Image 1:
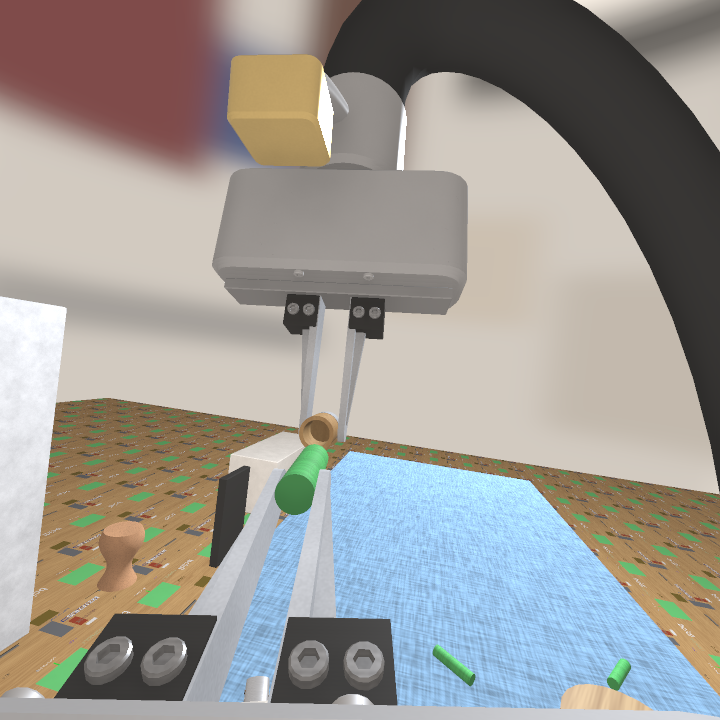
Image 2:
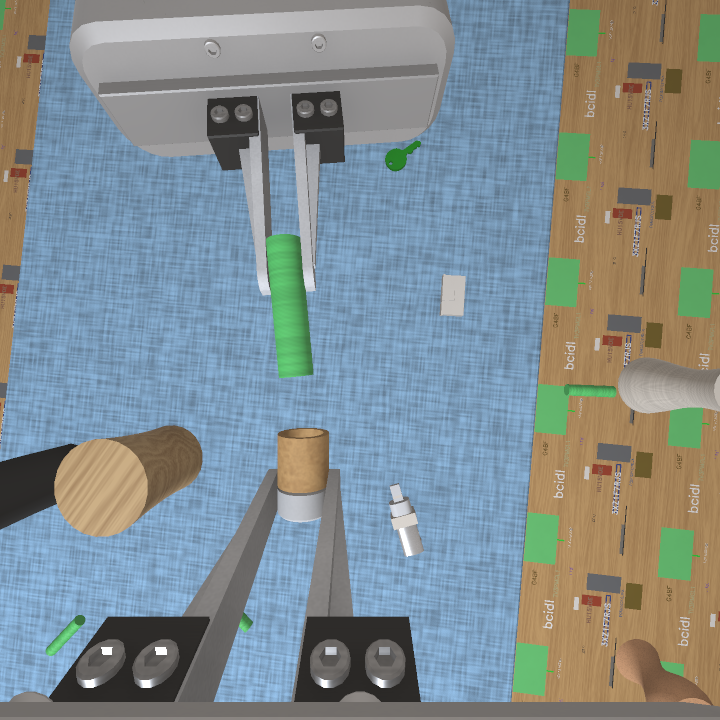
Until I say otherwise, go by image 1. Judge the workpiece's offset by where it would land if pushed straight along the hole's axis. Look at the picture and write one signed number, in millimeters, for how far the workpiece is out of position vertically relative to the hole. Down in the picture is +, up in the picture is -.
+7 mm

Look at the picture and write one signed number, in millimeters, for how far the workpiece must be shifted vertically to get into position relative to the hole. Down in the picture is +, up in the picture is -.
-7 mm

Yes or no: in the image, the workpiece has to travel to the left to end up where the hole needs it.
Yes

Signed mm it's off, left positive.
-3 mm

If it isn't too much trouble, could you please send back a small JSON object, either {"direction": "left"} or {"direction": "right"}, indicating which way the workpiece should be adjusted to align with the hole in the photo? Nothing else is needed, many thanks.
{"direction": "left"}

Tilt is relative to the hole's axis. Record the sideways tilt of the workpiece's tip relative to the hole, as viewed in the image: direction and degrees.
Left, 5°

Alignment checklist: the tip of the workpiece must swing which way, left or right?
right

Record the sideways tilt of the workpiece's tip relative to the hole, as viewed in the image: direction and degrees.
Left, 5°
